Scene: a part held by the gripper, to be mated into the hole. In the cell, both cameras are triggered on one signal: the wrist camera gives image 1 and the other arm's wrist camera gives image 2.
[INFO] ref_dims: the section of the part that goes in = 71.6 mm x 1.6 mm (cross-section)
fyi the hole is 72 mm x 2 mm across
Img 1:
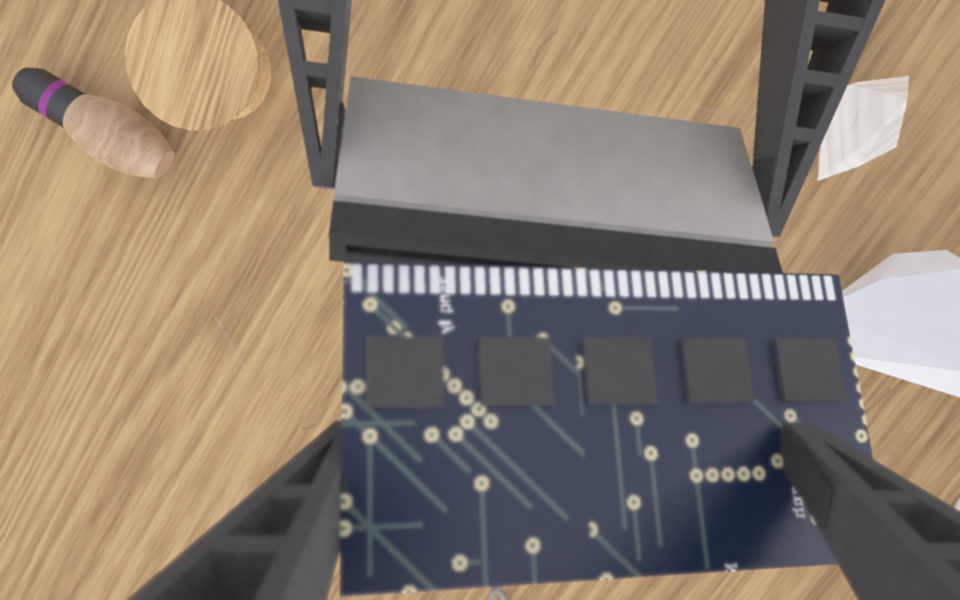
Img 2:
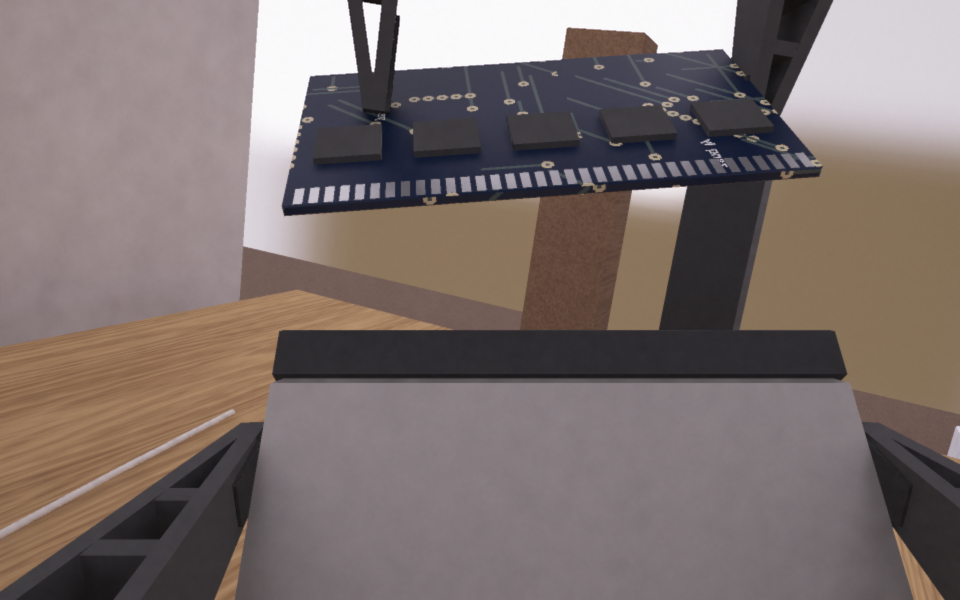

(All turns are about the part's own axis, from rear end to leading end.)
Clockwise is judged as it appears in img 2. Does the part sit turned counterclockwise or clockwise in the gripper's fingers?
counterclockwise
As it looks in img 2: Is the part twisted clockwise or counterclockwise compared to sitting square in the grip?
counterclockwise
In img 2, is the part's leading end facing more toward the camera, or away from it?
toward
